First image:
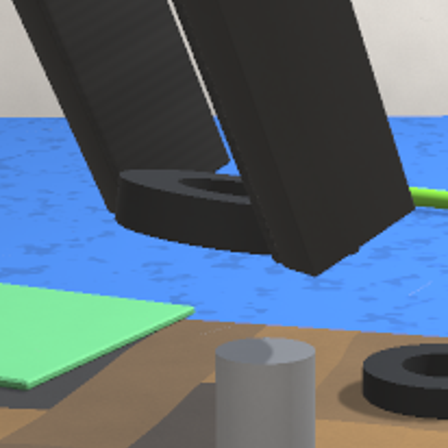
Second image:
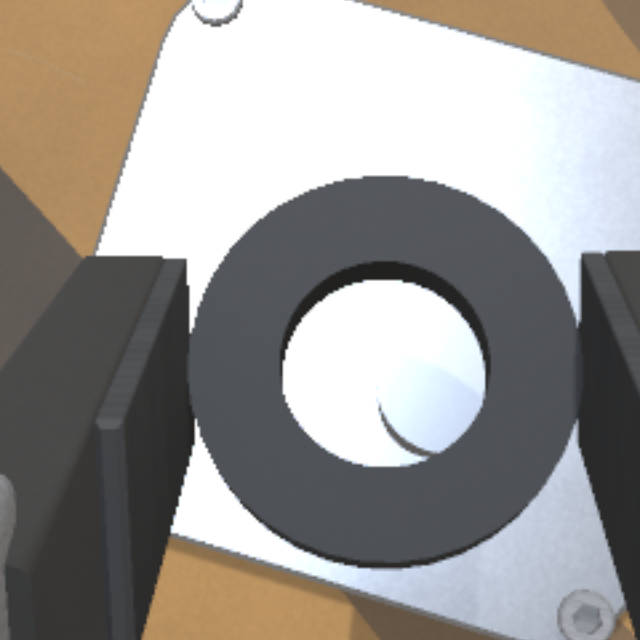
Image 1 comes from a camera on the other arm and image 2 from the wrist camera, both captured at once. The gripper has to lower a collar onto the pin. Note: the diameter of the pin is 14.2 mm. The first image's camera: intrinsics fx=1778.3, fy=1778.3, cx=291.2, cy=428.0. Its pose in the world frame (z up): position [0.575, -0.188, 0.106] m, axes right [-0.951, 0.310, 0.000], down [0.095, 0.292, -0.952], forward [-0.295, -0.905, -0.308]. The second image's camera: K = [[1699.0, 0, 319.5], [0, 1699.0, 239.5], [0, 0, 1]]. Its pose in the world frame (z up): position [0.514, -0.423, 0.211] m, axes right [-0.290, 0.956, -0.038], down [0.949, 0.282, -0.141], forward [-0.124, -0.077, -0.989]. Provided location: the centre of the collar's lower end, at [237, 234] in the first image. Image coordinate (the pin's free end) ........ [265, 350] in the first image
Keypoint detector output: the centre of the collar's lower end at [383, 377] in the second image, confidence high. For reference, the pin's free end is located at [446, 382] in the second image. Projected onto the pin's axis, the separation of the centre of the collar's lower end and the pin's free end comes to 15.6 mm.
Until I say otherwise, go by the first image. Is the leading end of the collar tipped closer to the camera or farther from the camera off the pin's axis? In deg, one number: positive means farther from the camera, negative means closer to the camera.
-4.0

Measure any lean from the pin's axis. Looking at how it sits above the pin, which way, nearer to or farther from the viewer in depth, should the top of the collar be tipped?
Toward the viewer

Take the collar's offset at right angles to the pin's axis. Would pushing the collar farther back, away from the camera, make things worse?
Yes

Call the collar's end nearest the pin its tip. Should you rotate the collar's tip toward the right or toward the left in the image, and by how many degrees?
Toward the right, 7.4°

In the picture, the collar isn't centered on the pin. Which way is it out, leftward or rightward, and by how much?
Leftward, 3.8 mm
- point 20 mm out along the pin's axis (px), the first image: [264, 211]
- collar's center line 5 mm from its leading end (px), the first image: [241, 199]
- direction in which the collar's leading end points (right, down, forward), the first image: [-0.13, 0.96, 0.24]
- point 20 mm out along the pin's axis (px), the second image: [454, 369]
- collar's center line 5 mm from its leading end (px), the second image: [384, 366]
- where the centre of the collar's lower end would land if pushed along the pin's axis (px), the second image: [384, 386]
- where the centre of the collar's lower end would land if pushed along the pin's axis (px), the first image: [238, 341]
